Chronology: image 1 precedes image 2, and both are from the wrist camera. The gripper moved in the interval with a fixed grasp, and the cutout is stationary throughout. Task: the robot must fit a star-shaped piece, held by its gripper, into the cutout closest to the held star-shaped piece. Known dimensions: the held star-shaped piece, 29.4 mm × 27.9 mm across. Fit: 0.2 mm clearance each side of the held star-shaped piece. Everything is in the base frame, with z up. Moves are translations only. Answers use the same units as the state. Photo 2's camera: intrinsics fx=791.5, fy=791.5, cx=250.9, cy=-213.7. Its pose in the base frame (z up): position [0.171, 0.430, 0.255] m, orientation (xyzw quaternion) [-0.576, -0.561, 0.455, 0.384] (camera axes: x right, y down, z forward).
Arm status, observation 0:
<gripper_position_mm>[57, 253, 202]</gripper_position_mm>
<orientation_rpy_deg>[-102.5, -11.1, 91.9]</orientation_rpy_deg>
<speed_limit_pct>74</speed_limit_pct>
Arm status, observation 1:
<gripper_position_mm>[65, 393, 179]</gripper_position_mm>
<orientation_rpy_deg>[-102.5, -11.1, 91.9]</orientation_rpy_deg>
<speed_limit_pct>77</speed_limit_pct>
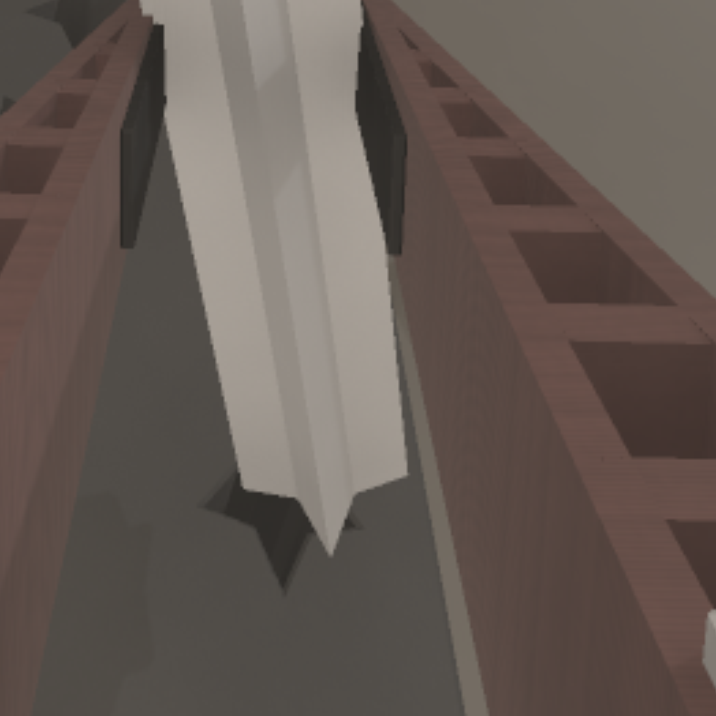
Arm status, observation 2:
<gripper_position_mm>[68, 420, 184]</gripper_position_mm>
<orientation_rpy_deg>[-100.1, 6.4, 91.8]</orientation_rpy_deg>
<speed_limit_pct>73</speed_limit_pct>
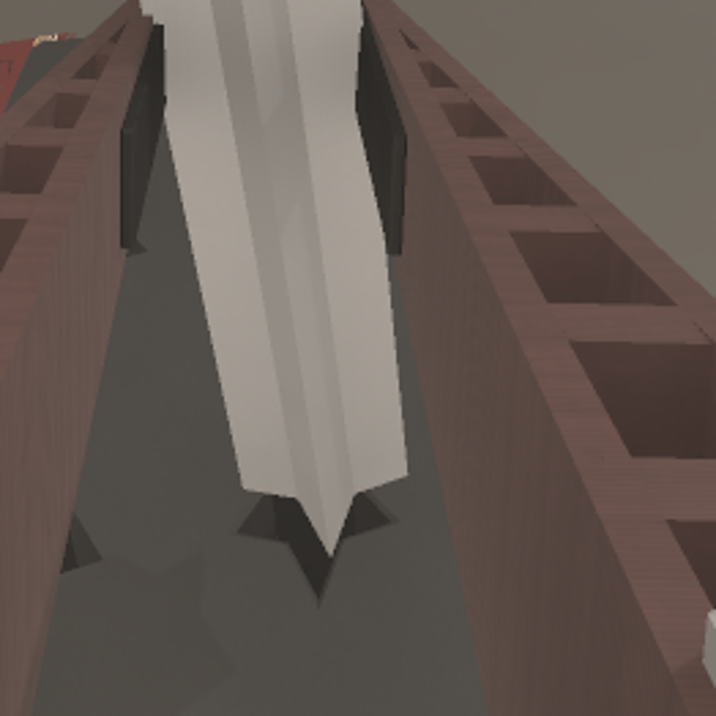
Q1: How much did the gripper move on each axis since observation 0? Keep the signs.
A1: [11, 167, -18]
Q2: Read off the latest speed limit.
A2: 73%
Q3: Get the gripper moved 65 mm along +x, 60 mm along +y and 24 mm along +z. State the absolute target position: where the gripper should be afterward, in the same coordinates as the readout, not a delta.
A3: [133, 480, 208]
